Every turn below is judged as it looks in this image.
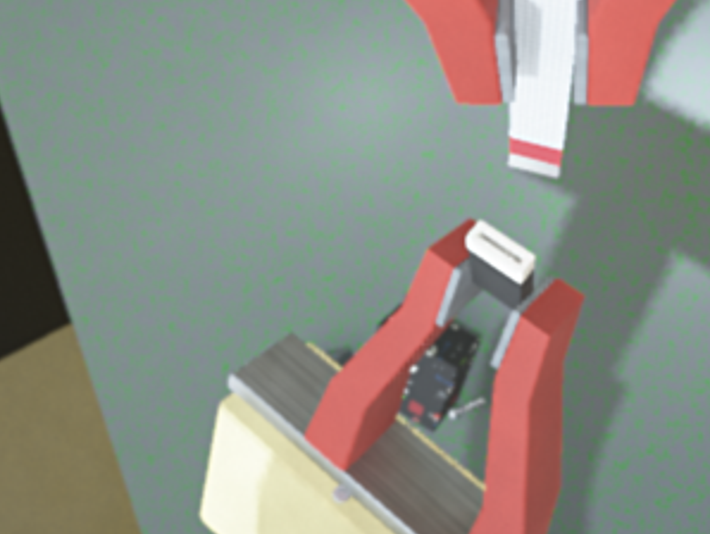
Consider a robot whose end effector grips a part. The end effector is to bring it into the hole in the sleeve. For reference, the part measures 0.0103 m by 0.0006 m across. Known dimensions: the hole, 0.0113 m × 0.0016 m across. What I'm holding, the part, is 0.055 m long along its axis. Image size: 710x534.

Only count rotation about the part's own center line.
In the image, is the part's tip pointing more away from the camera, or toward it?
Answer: away
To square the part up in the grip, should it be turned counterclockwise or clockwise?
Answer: counterclockwise
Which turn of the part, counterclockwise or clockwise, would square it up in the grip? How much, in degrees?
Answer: counterclockwise, 14°
